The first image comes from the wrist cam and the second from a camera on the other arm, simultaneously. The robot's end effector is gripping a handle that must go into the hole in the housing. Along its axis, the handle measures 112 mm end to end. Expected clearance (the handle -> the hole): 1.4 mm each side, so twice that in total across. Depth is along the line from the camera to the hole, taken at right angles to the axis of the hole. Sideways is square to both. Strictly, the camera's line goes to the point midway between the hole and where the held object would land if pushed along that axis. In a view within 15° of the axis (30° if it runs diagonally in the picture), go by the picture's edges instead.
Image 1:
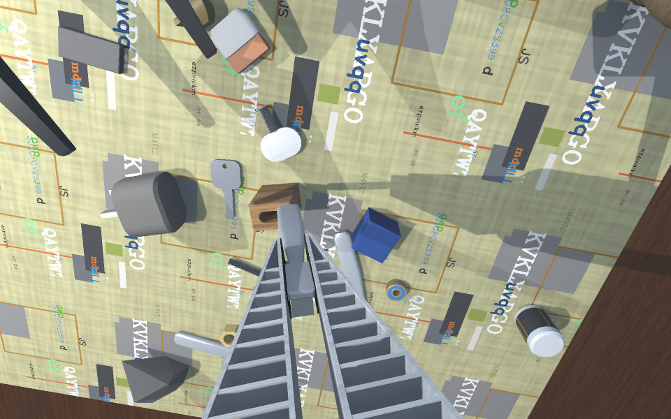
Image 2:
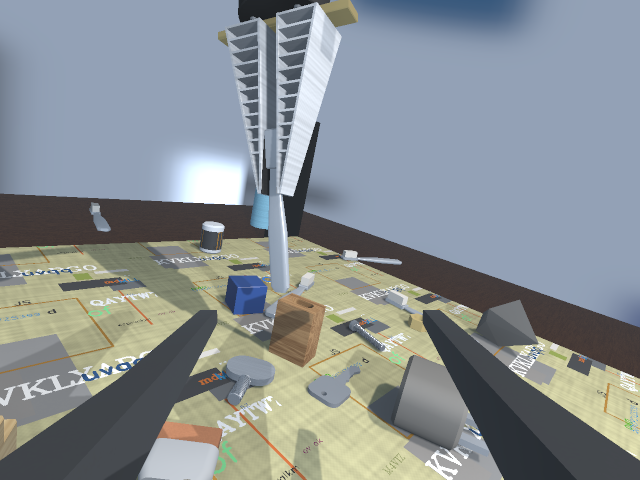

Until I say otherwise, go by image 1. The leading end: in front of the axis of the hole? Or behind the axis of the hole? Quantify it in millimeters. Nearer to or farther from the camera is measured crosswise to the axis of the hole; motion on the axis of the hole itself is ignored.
In front, 15.3 mm
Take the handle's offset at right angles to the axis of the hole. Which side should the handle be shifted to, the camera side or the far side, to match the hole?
The far side, 15.3 mm.
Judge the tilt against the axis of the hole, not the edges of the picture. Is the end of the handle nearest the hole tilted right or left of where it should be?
left
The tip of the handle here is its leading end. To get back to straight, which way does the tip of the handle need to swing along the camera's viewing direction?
Toward the camera
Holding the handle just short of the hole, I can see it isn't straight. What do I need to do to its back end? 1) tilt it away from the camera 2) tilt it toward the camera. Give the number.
1
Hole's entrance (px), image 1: (271, 216)
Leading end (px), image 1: (288, 207)
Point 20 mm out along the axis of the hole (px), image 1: (264, 229)
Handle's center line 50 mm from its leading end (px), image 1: (292, 235)
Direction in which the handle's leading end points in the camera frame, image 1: [-0.17, -0.32, 0.93]
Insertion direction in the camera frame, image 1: [0.05, -0.40, 0.92]
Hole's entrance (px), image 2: (302, 303)
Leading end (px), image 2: (280, 291)
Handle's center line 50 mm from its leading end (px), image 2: (277, 222)
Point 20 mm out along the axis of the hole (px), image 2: (307, 277)
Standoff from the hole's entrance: 6.1 mm
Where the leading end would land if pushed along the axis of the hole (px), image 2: (279, 299)
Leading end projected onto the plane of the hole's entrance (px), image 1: (289, 203)
